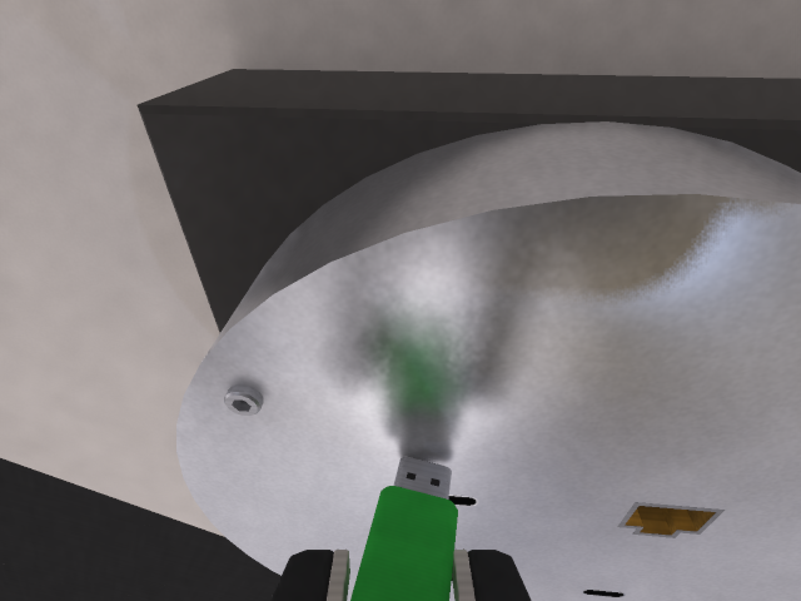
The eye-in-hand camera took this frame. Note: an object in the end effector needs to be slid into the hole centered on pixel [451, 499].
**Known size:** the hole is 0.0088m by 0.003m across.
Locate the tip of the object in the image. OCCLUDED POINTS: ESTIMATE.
(425, 465)
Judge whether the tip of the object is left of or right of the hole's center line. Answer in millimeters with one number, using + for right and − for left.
-4.3
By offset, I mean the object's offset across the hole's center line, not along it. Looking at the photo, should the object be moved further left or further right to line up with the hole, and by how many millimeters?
Further right, 4.3 mm
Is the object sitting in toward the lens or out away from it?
in
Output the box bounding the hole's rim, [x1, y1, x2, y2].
[426, 494, 476, 505]
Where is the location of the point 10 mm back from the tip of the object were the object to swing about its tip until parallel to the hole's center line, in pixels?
(423, 533)
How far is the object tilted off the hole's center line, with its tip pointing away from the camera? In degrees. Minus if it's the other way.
6
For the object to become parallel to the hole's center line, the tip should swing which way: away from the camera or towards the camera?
towards
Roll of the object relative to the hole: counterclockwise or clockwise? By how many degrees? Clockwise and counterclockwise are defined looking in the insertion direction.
4 deg clockwise
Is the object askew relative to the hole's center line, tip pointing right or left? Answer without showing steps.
right
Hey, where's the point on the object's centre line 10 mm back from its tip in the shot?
(413, 528)
